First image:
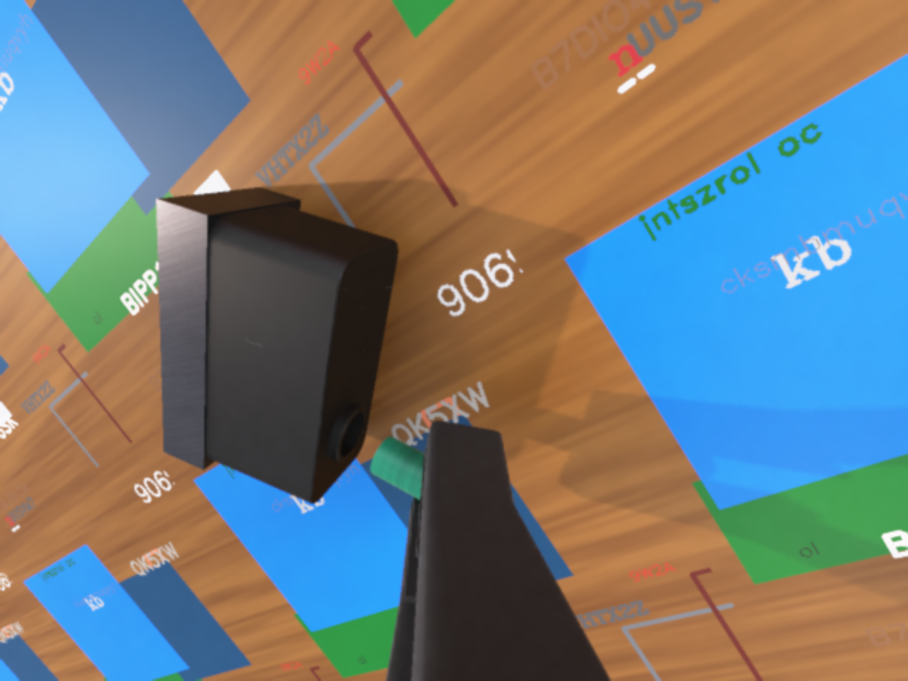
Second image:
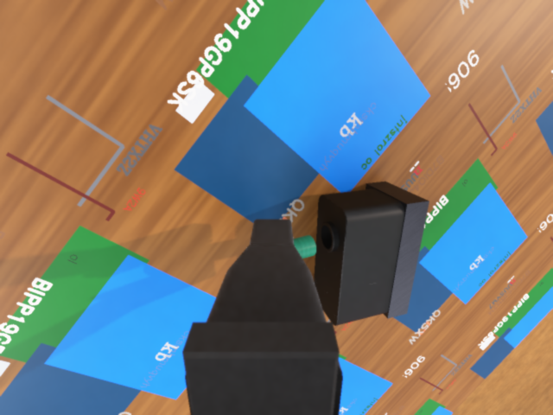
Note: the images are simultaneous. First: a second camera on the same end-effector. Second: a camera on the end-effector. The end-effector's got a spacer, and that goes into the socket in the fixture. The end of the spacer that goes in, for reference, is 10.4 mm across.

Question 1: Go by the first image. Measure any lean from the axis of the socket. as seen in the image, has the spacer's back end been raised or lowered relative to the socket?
it's been lowered.

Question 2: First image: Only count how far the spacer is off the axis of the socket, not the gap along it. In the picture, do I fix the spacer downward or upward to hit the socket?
Fix it upward in the picture.

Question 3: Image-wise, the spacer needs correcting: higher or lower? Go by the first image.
Higher

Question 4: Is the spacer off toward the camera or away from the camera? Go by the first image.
toward the camera

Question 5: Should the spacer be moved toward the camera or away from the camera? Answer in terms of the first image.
away from the camera

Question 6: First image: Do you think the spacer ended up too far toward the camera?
Yes

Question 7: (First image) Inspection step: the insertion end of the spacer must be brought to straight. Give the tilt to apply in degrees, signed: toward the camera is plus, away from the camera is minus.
7°

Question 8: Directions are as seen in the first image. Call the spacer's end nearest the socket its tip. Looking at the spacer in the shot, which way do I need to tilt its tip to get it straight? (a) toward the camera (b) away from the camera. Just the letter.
a
